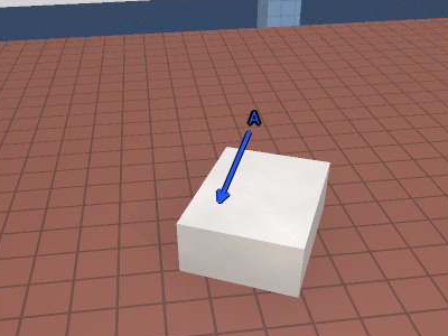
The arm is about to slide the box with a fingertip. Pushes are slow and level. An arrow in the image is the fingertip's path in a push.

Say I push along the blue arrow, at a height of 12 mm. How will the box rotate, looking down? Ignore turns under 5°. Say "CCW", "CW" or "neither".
CCW
